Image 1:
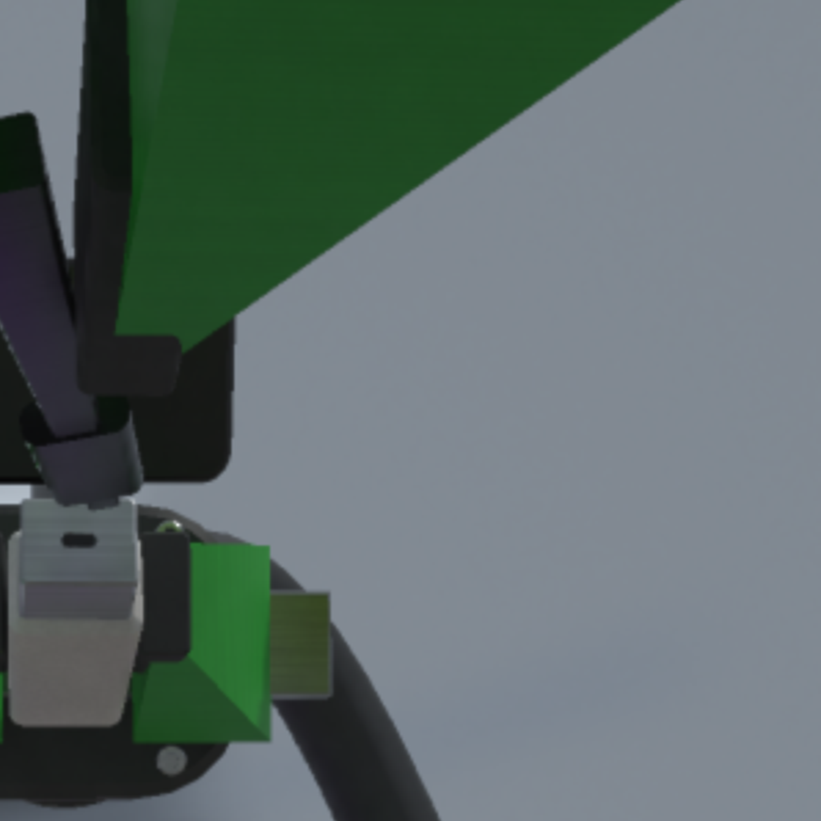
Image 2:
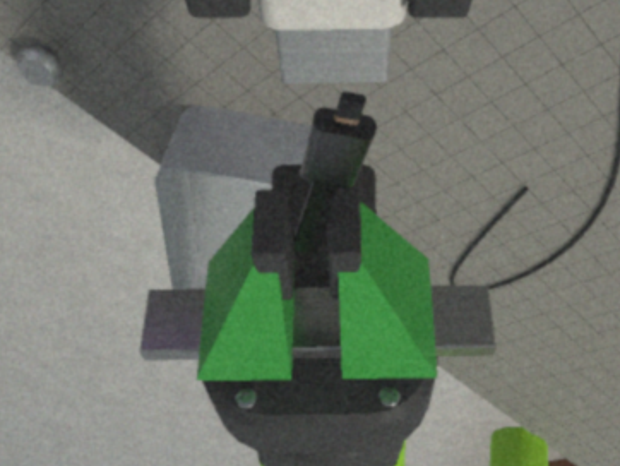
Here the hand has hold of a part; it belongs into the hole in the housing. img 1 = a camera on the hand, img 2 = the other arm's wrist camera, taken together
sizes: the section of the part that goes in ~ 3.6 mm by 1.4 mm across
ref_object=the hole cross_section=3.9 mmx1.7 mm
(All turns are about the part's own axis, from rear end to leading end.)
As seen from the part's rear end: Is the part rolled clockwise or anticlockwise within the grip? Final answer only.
Anticlockwise

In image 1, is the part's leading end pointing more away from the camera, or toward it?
Away

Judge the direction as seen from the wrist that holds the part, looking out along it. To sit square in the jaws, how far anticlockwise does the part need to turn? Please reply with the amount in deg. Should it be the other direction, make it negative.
-8
